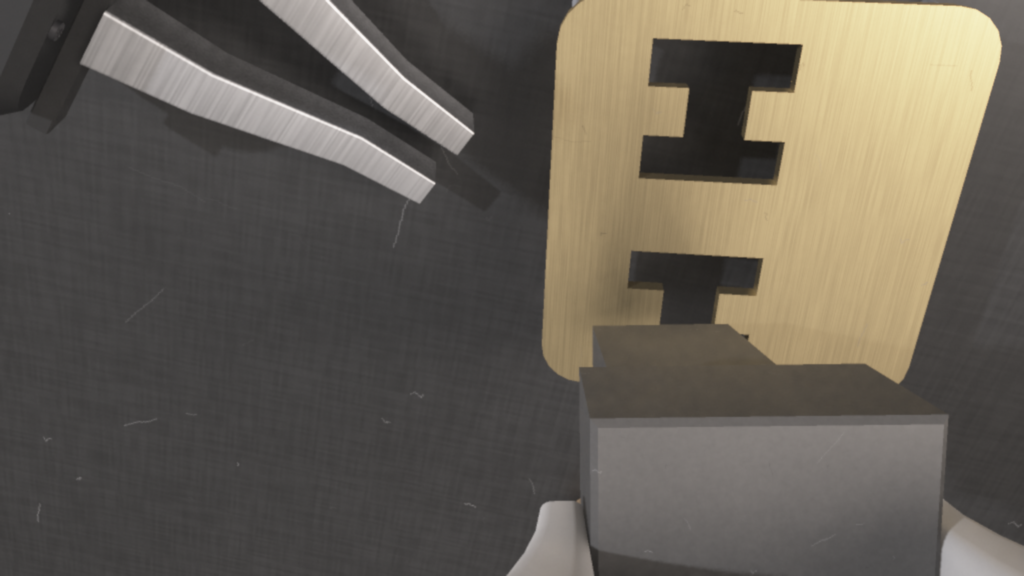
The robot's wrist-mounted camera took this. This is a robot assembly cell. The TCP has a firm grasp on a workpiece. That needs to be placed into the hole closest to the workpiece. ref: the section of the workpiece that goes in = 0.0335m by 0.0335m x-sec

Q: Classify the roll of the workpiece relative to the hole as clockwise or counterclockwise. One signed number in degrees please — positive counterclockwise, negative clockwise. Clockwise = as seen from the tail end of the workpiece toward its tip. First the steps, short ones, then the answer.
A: Across its tip, its midline runs from [592, 390] to [726, 389]
Matched to the hole, that would run from [592, 386] to [726, 393]
So it's rolled about 4° counterclockwise
Answer: 4
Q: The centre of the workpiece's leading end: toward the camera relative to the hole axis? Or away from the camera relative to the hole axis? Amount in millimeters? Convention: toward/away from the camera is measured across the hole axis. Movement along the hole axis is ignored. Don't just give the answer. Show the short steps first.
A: Tip at [659, 390], hole at [688, 311]
Gap along the axis ≈ 28.0 mm
Pushed straight in, it lands at [651, 333]
Its miss has a component of 15.5 px away from the camera
Scale that way ≈ 3.1 px/mm
Offset = 15.5 / 3.1 = 5.0 mm
Answer: 5.0 mm away
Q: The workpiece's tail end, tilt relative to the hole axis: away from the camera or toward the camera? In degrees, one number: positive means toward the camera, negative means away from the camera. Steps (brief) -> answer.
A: If it were straight, the workpiece would be seen about 35° from end-on
It's seen about 18° from end-on
Its tail end leans 35 - 18 = 17° toward the camera, so its tip points away from the camera
Answer: 17
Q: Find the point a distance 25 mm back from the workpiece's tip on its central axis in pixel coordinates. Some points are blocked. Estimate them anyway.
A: [676, 421]
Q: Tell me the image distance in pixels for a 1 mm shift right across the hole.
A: 3.7
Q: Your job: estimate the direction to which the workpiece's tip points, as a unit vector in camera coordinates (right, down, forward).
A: [0.03, -0.15, 0.99]
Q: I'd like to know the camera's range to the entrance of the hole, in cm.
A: 23.1 cm
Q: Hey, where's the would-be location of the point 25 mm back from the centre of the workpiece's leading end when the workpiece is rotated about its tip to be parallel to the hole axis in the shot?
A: [668, 453]
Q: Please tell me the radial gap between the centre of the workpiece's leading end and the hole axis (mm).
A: 12.2
